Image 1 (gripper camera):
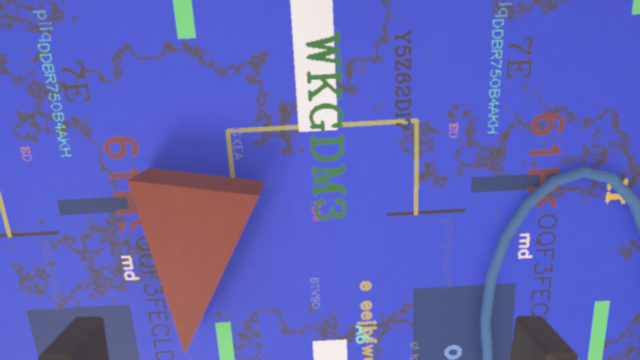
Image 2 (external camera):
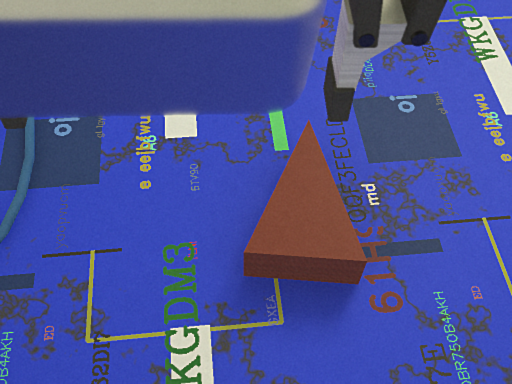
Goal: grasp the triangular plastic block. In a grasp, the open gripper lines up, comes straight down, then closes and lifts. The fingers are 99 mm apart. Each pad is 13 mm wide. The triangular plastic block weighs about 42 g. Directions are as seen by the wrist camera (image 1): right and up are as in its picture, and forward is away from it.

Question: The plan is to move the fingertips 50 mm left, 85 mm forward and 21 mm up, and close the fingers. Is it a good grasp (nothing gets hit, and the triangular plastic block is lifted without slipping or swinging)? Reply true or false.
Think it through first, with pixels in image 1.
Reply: Open fingertips: [91, 223] and [313, 223]
Their height above the table: 8 mm
Way in: clear.
The fingers overlap it by 14 mm from their tips.
Width at the pads: 43 mm
Once gripped, the pads press on it about 20° from head-on.
Weight: about 42 g
Center of mass: [197, 237], 6 mm horizontally from the middle of where it's gripped
The pads can hold that.
Answer: true
